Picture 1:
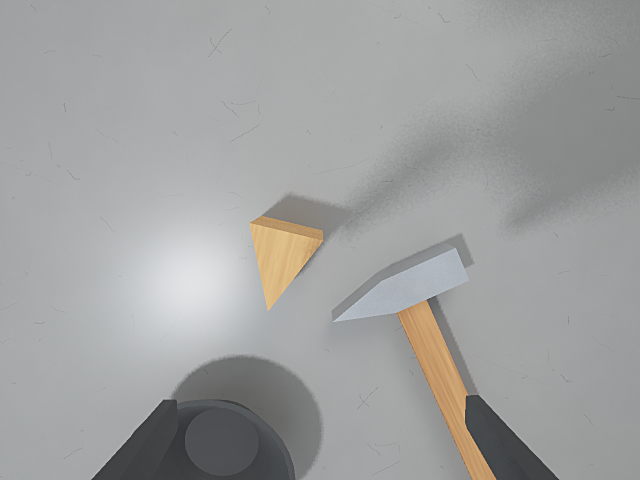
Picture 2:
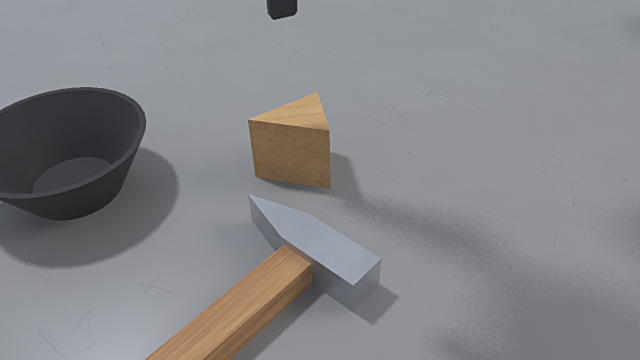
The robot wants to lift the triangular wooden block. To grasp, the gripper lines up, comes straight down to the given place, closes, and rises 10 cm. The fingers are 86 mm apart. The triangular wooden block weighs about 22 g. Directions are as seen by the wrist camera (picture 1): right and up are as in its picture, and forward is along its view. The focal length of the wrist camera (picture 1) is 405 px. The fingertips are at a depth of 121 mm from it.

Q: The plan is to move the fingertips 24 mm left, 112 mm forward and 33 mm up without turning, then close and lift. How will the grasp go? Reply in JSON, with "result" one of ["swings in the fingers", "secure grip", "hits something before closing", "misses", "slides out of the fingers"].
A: {"result": "secure grip"}

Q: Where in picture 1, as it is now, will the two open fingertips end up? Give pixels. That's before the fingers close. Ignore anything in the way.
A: (204, 272) and (353, 270)

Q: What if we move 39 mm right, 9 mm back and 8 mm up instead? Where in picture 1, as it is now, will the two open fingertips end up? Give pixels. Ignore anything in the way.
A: (306, 397) and (617, 393)

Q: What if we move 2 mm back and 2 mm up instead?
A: (175, 407) and (467, 403)

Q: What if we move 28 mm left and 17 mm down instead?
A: (84, 471) and (372, 466)

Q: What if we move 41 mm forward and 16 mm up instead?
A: (213, 328) and (428, 325)
